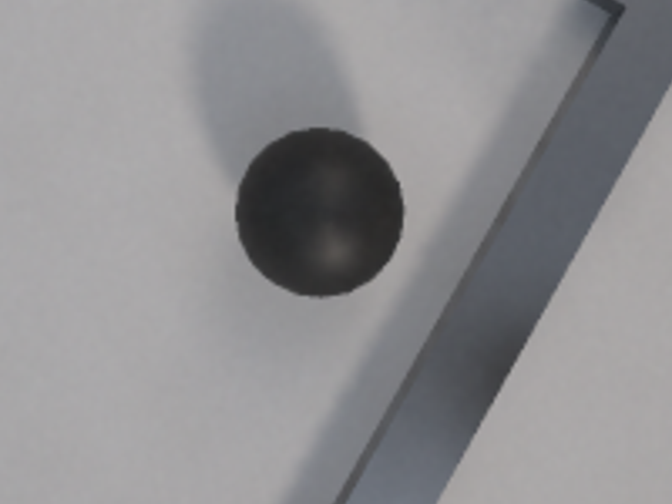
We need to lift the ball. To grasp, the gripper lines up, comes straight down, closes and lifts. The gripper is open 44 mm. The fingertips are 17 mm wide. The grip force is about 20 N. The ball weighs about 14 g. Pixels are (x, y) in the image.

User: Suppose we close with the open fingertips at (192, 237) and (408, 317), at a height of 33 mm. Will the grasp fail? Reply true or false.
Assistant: true
